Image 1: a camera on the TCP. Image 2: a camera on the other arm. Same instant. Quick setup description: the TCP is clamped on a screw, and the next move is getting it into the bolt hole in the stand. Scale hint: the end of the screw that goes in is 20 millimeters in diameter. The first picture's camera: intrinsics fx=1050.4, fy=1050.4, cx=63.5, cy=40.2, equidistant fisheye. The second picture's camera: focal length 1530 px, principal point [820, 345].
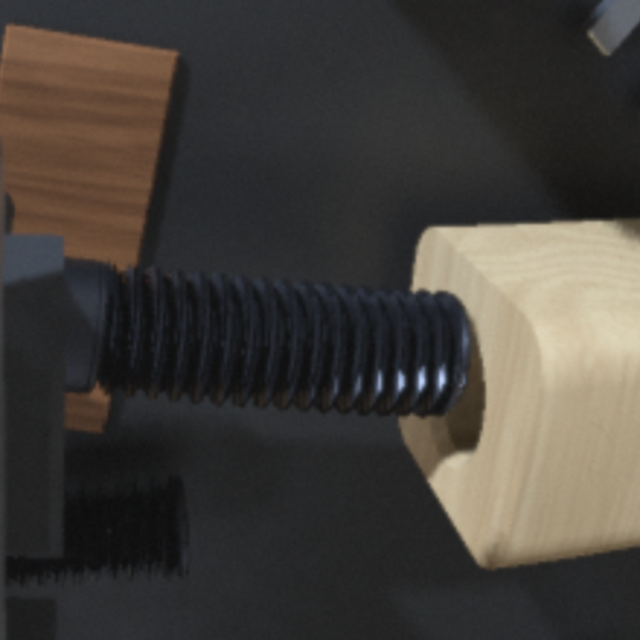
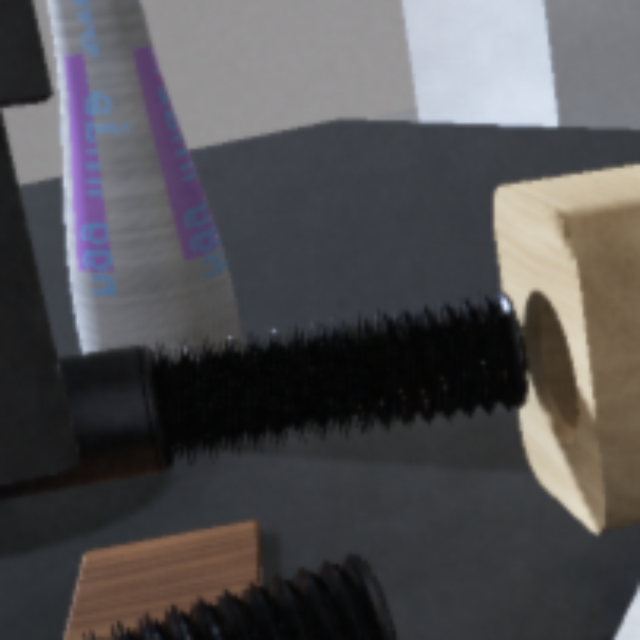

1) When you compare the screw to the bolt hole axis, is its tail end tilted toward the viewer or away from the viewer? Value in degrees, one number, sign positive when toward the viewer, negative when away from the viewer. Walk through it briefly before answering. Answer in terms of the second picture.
If it were straight, the screw would be seen about 75° from end-on
It's seen about 81° from end-on
Its tail end leans 81 - 75 = 6° away from the viewer, so its tip points toward the viewer
Answer: -6
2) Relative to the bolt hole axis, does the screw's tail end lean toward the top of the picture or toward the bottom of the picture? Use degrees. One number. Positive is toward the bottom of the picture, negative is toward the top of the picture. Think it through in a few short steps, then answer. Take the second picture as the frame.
Tip at [515, 349]
50 mm back along its center line: [186, 402]
If it were straight, that would be at [189, 416]
The difference has a component of 14.2 px toward the top of the picture
At about 6.7 px/mm, that's 14.2 / 6.7 = 2.1 mm
Its tail end leans asin(2.1 / 50) = 2° that way, so its tip points toward the bottom of the picture
Answer: -2
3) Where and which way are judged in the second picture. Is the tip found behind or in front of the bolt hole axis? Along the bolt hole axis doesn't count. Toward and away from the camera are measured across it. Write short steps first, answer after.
The second picture: tip at [515, 349], bolt hole at [550, 367]
The first picture: tip at [446, 354], bolt hole at [453, 390]
Let g be the gap along the axis, d the offset away from the second picture's camera, and s the offset downward in the second picture
s ≈ -4.0 mm
In the second picture it looks 4.8 mm out along the axis: 0.96 g + 0.28 d = 4.8
In the first picture it looks -5.5 mm across the axis (down is positive): -0.98 d - 0.2 s = -5.5
Solving: g = 3.1 mm, d = 6.4 mm
Answer: behind
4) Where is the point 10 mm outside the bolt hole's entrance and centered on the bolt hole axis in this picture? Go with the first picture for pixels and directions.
[394, 394]
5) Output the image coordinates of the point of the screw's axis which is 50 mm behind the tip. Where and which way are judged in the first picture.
[123, 330]
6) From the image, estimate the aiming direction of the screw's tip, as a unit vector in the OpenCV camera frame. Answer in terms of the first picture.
[0.99, 0.13, 0.04]
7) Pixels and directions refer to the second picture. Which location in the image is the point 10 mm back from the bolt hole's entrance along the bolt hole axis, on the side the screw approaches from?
[489, 380]
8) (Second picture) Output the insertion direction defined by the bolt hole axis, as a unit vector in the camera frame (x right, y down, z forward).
[0.88, -0.20, 0.44]
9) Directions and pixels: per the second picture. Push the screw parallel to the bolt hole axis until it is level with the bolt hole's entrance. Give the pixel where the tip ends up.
[534, 345]
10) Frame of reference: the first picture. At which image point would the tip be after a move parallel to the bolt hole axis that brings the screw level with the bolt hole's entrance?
[465, 353]
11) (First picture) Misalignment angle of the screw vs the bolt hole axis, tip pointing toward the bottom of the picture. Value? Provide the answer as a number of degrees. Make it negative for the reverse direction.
6
